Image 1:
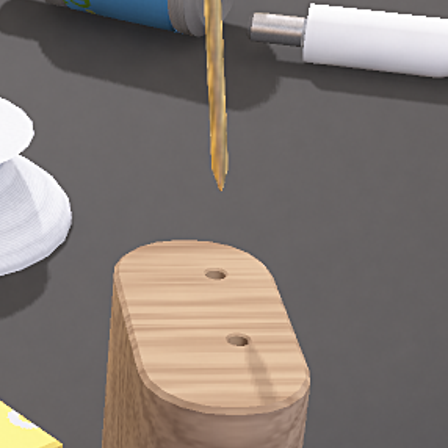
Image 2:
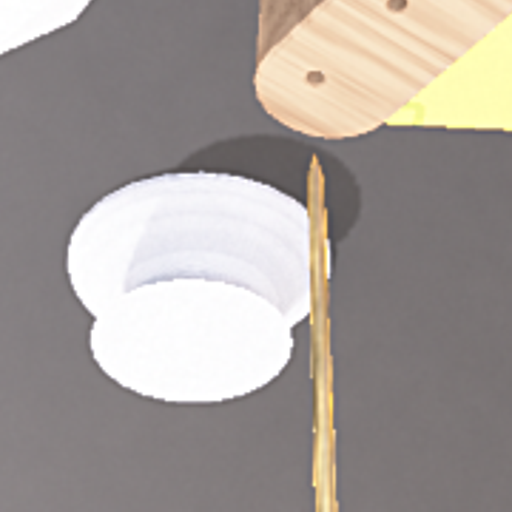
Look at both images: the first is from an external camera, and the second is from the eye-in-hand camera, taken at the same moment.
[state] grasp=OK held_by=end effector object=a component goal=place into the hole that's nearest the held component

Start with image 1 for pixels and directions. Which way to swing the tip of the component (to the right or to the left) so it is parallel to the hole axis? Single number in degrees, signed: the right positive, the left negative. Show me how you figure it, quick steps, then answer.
Tip at (220, 190)
20 mm back along its center line: (214, 39)
If it were straight, that would be at (235, 42)
The difference has a component of 21.1 px to the left
At about 8.33 px/mm, that's 21.1 / 8.33 = 2.5 mm
Its back end leans asin(2.5 / 20) = 7° that way, so its tip points to the right
=> -7
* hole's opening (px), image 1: (215, 273)
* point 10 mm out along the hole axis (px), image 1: (222, 203)
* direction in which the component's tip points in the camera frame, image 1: [0.11, 0.89, 0.44]
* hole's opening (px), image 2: (315, 79)
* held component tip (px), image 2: (314, 155)
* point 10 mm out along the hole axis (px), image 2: (314, 142)
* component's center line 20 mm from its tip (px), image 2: (320, 325)
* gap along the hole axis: 11.7 mm
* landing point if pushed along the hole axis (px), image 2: (315, 81)
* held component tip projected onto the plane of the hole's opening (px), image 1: (213, 272)
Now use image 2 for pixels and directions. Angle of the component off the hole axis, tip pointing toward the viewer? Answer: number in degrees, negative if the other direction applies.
8
